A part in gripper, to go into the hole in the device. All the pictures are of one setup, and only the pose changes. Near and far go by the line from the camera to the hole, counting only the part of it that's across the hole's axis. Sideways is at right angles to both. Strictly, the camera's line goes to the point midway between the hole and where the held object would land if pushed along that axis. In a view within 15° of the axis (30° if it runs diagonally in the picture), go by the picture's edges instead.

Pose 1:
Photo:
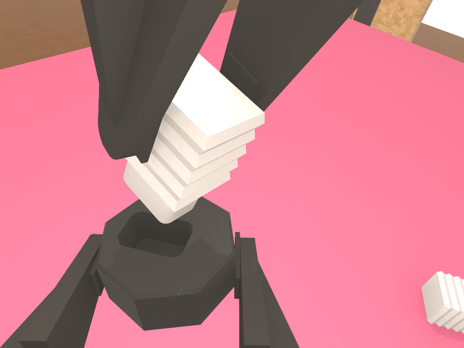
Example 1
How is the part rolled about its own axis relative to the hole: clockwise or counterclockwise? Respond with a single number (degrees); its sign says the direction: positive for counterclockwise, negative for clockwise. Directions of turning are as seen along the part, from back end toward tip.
-25

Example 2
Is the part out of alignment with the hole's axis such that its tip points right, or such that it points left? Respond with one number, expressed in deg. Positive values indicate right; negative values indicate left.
-20

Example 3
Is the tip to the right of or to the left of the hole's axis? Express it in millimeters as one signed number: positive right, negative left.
2.8

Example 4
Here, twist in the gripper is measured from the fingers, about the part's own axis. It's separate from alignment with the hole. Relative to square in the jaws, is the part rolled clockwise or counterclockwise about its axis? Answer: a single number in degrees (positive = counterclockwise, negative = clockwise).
10

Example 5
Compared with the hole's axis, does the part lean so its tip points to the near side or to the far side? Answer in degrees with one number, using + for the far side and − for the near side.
13

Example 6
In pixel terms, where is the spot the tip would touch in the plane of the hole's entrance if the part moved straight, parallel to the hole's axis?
[166, 236]

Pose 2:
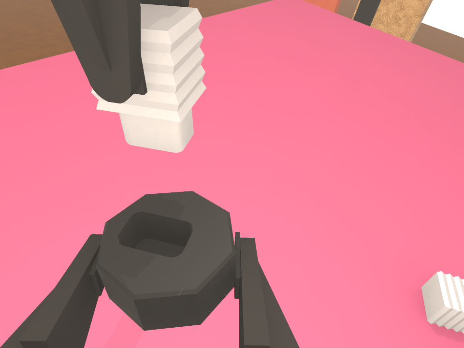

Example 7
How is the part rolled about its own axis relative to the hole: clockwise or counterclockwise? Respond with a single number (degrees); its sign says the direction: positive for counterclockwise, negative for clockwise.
0

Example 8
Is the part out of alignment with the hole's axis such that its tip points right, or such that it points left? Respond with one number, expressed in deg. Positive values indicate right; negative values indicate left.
1

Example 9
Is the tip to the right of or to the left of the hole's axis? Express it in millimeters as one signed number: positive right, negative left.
6.4

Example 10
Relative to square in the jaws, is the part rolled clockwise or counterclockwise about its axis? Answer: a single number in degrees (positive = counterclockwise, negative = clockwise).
0

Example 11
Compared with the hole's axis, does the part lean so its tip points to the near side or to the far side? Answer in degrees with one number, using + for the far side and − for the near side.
0

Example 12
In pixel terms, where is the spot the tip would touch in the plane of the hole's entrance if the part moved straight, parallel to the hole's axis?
[168, 192]

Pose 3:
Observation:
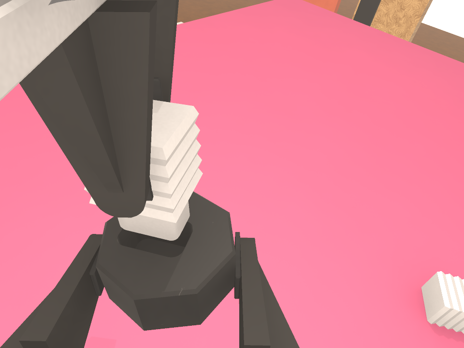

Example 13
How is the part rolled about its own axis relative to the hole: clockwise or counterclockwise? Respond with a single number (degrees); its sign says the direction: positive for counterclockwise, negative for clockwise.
0

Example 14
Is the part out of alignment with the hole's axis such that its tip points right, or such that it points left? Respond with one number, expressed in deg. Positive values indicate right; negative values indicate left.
0

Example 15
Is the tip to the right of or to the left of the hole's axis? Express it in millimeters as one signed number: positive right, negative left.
0.7

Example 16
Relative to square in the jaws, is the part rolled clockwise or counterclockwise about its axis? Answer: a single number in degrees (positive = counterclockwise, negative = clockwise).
-15

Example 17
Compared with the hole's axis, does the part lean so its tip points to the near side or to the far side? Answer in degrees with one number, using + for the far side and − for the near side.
0

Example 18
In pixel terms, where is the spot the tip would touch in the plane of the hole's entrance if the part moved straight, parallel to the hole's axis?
[158, 232]

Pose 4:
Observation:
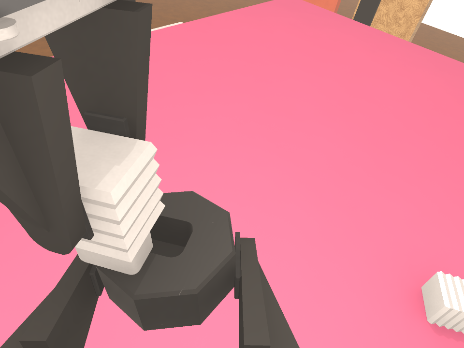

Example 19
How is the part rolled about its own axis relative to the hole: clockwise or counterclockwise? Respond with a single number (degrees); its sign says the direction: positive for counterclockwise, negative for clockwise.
0

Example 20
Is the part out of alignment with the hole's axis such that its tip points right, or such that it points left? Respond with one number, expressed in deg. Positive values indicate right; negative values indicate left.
-1

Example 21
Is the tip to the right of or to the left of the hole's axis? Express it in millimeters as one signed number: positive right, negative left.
-12.0

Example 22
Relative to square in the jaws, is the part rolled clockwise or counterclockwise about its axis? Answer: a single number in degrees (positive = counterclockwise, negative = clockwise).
0

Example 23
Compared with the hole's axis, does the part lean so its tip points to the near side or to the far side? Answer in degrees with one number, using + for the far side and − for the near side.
1

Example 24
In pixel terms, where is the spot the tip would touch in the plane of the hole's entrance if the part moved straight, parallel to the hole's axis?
[117, 253]

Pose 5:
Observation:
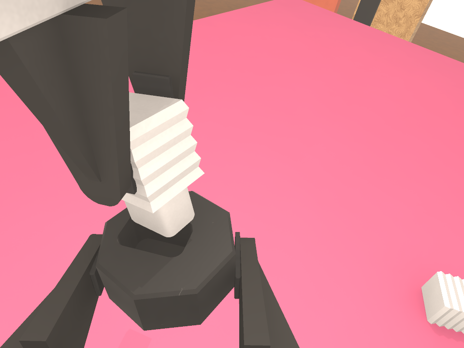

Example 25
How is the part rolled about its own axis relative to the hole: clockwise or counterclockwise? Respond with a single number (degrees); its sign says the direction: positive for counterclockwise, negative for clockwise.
-21

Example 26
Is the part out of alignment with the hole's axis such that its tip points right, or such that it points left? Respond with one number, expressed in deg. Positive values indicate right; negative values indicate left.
7

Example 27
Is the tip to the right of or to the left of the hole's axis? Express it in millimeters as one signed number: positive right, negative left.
3.0

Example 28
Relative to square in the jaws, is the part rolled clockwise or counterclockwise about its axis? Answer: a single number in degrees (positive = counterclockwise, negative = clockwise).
-20

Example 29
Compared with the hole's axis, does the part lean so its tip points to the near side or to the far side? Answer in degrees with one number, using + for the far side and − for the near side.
-10

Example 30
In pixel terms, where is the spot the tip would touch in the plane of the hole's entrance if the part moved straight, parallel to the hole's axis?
[165, 227]

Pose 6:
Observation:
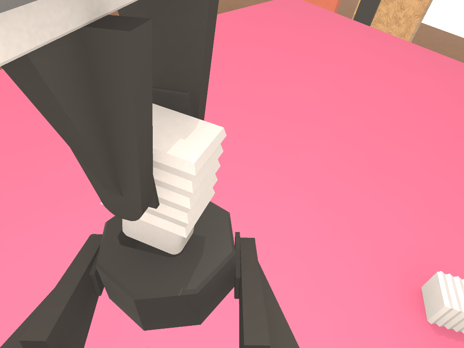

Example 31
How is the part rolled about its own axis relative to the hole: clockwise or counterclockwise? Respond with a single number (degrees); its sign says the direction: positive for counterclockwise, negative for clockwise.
-3

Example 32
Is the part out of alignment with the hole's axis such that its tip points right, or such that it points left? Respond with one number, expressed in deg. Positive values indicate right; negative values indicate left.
-11

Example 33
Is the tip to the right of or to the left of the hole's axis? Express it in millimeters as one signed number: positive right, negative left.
0.8

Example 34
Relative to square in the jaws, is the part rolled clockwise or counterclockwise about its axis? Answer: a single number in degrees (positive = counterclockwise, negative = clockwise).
0

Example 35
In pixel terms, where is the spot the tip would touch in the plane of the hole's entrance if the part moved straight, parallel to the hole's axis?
[159, 239]
